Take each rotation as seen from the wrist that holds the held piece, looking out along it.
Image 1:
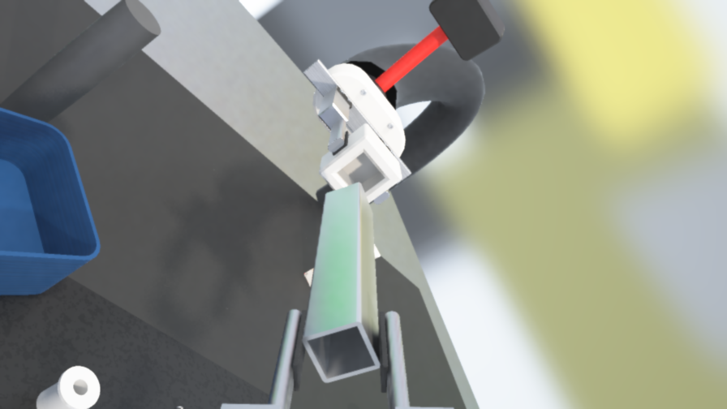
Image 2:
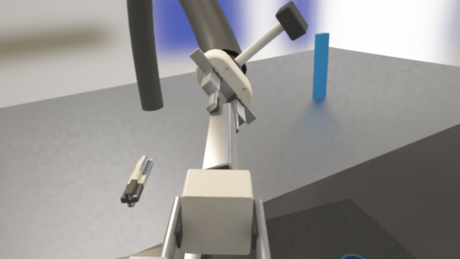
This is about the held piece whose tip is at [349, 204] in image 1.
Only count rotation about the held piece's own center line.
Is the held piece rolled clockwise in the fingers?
no
